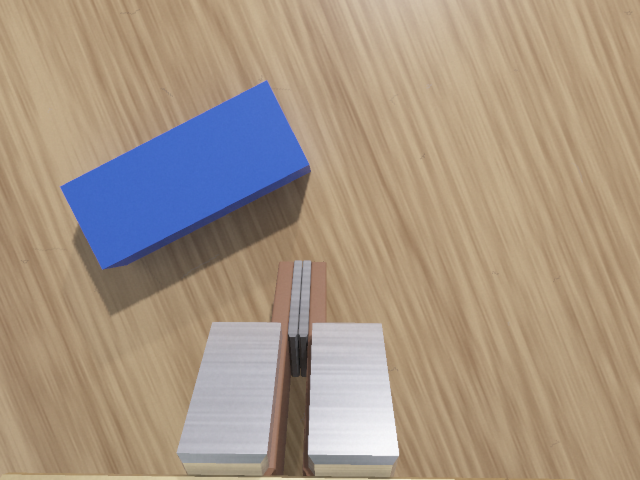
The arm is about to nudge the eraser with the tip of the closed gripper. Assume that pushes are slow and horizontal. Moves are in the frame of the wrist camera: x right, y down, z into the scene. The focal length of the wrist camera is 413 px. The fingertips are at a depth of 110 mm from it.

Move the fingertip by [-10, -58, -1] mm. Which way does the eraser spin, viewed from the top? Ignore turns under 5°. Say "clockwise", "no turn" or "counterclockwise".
counterclockwise

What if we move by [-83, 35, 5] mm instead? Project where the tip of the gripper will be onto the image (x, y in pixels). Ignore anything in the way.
[3, 406]
